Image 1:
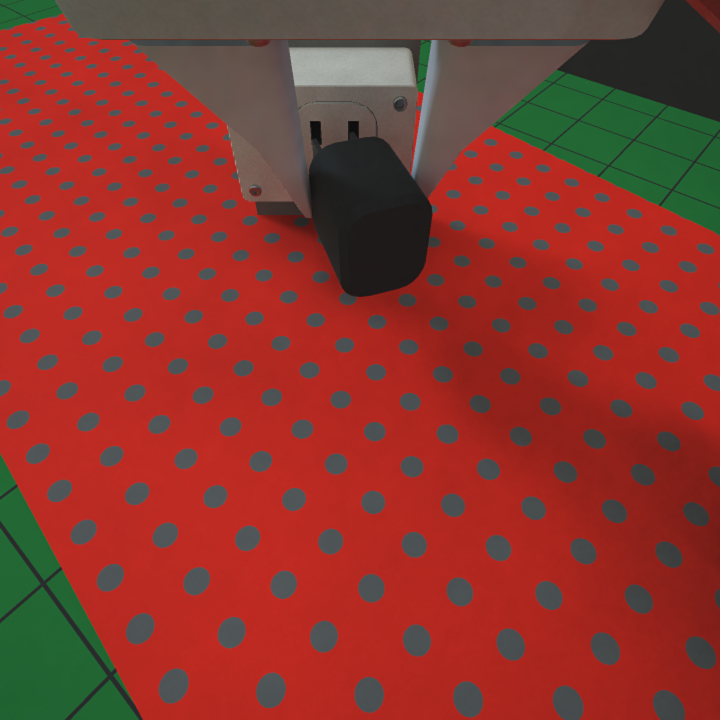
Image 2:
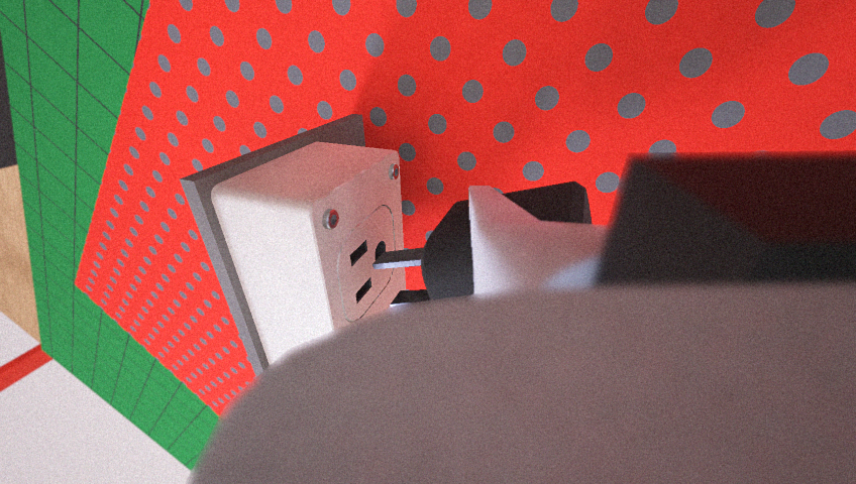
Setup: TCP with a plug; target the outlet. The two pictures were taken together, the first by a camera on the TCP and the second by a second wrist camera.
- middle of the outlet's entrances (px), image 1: [335, 147]
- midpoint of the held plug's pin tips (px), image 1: [333, 158]
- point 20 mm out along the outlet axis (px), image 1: [333, 181]
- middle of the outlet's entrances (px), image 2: [370, 262]
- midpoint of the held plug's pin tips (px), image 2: [395, 270]
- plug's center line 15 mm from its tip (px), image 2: [443, 266]
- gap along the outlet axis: 8 mm
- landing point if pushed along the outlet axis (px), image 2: [369, 264]
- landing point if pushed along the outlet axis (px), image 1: [334, 145]
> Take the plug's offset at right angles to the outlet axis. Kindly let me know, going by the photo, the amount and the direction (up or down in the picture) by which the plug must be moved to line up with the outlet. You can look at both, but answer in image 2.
Up, 1 mm
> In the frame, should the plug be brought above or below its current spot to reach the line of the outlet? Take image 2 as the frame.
Above
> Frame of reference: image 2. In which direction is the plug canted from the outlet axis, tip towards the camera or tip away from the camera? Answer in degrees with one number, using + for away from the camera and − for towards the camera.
12
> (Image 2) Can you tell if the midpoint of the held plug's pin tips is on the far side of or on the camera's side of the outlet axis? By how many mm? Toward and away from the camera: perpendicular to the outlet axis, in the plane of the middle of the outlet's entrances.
0 mm
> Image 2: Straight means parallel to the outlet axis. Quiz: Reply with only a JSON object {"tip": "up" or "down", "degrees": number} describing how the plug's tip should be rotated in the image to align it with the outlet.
{"tip": "up", "degrees": 15}
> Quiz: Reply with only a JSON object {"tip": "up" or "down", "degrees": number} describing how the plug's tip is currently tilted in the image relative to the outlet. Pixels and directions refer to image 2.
{"tip": "down", "degrees": 15}
